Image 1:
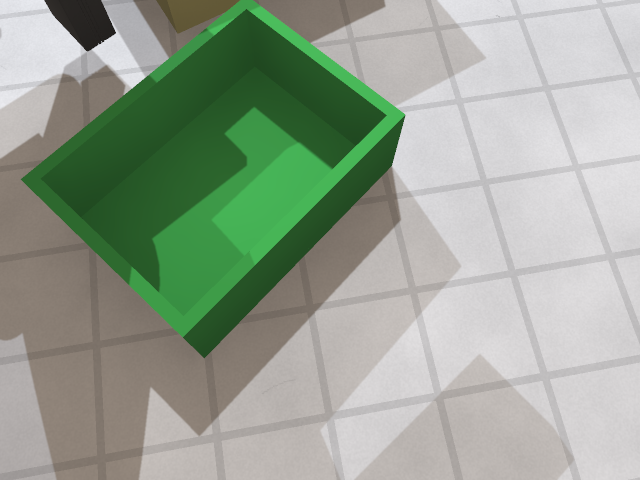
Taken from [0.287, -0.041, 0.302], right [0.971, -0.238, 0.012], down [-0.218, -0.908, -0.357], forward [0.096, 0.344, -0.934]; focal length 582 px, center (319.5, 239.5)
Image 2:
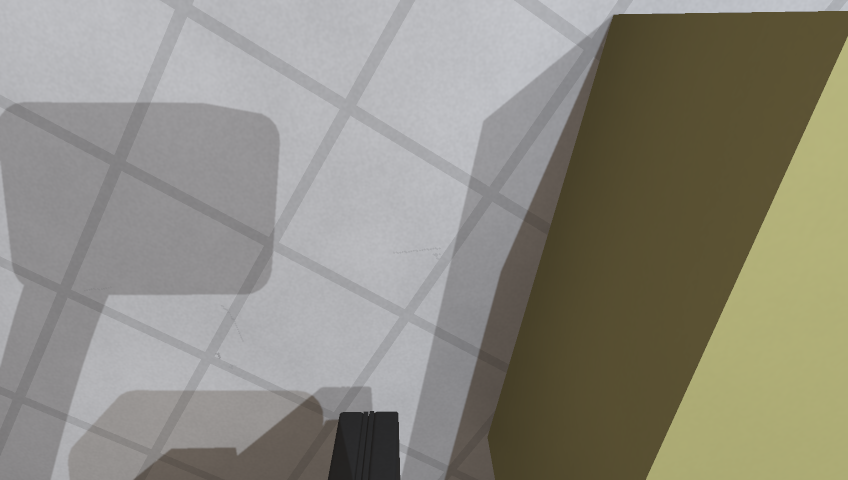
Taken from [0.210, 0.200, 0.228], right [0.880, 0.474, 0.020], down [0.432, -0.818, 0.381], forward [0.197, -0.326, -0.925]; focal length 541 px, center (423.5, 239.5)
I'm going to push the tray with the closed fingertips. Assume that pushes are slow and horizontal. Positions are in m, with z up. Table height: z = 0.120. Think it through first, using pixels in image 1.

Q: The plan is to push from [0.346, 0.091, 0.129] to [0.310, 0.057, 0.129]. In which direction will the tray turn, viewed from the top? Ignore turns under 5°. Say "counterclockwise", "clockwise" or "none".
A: Center of mass: [227, 177]
Path: [383, 48] to [310, 147]
Looking along the push, its line passes 0.016 m left of the center of mass.
Pushing on the left turns it clockwise.
Answer: clockwise
